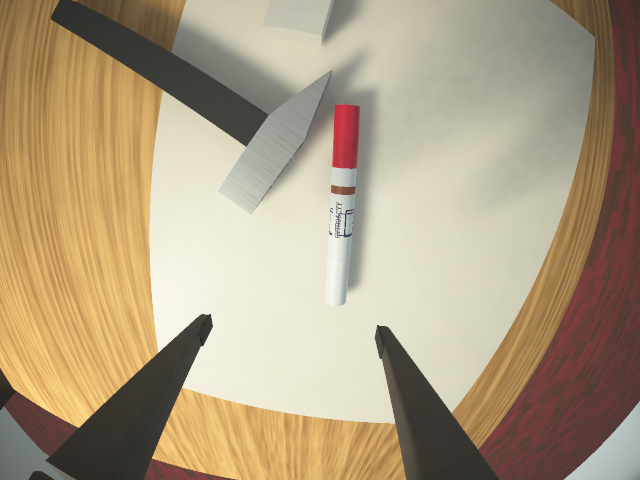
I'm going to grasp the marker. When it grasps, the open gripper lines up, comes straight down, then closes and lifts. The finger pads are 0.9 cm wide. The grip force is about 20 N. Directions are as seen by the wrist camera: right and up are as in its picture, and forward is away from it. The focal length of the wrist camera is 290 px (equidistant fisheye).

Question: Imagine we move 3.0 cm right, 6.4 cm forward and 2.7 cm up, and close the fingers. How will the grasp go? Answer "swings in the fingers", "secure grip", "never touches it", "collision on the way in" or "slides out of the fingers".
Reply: secure grip

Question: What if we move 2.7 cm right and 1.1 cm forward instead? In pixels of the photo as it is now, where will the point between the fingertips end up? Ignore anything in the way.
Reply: (341, 322)

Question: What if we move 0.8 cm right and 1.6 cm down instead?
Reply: (307, 356)

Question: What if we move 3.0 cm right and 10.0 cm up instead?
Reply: (347, 140)

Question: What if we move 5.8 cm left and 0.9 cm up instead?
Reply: (191, 308)
